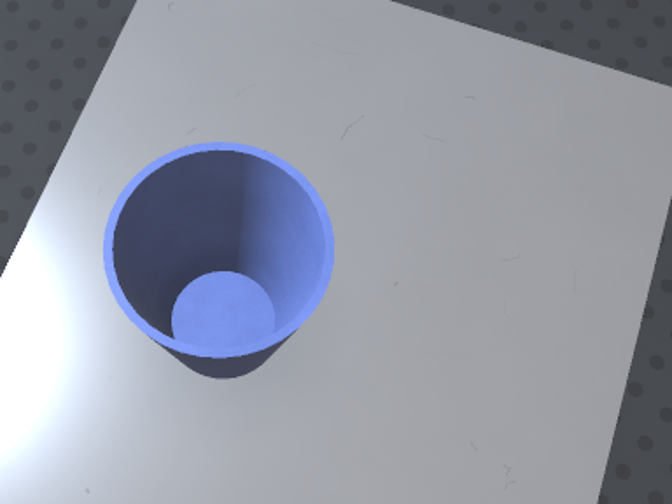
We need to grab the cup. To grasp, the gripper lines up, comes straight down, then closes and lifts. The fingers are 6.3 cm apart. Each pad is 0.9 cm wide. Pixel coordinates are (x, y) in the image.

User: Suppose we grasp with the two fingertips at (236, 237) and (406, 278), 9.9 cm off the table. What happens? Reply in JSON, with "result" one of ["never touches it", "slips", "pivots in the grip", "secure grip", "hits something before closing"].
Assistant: {"result": "never touches it"}
